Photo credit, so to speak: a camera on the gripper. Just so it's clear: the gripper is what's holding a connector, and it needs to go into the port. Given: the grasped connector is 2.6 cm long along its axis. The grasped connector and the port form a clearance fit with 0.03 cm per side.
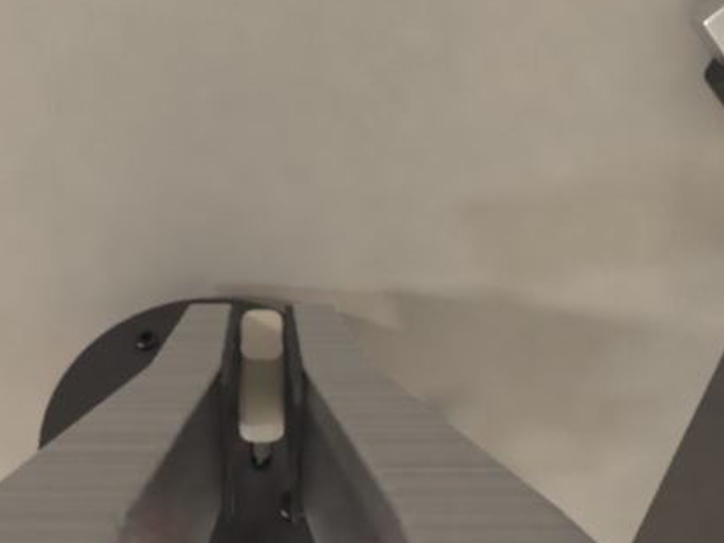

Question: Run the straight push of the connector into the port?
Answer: Not yet. Swing the connector's tail end 4 degrees right, pivoting on its tip. Then guide it straight in.

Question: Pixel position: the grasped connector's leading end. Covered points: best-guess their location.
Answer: (261, 436)

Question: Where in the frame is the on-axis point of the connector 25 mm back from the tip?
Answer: (261, 339)

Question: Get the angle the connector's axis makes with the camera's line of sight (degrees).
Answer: 30 degrees

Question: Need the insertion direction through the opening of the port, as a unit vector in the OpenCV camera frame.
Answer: [-0.06, 0.75, 0.66]

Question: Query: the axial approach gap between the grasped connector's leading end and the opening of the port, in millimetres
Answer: 2.6 mm

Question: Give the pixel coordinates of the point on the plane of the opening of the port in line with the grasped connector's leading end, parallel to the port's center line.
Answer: (260, 444)

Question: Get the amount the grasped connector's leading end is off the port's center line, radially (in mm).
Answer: 0.2 mm
